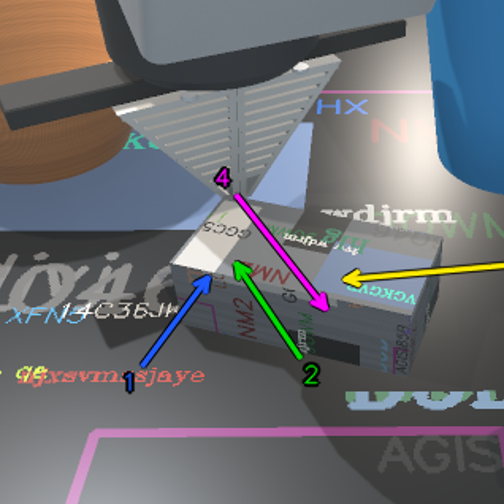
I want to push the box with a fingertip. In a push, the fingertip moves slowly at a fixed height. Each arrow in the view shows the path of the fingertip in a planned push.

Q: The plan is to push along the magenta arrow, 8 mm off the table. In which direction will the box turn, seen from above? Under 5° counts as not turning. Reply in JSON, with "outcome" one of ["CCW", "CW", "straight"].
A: {"outcome": "CCW"}
